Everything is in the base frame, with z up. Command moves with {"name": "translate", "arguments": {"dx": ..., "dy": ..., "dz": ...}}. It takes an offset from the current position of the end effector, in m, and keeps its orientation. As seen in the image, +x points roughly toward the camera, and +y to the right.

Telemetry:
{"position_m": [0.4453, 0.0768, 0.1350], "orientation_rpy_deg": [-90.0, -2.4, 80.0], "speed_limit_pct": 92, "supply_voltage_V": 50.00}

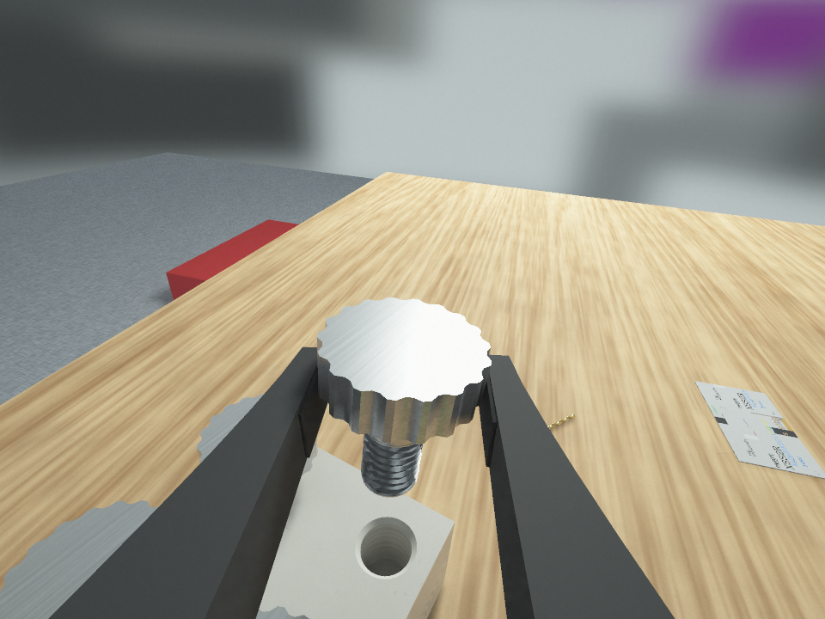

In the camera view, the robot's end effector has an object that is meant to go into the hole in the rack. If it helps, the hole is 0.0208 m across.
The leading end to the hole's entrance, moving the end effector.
{"name": "translate", "arguments": {"dx": 0.0003, "dy": -0.0001, "dz": -0.0442}}

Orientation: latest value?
[-90.0, -2.4, 80.0]

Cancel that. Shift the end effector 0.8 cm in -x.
{"name": "translate", "arguments": {"dx": -0.0080, "dy": 0.0000, "dz": 0.0000}}
